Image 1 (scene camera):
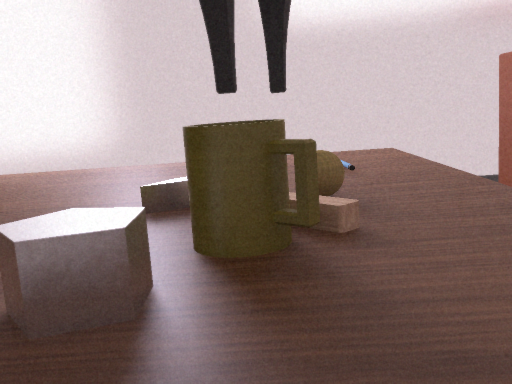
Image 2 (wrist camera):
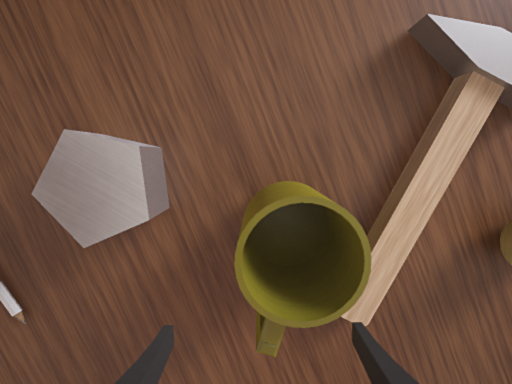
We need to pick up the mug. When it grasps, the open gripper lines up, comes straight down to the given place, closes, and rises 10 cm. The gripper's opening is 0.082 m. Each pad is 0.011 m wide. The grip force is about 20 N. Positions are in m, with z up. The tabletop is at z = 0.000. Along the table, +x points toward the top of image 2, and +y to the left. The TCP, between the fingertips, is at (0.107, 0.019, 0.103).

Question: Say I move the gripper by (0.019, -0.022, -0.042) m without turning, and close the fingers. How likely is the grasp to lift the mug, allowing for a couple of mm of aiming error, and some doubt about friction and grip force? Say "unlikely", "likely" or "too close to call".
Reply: likely

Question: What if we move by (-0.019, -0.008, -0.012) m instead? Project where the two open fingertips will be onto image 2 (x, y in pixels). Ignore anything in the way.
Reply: (196, 355) and (358, 352)

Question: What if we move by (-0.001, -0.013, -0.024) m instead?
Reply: (210, 309) and (362, 306)
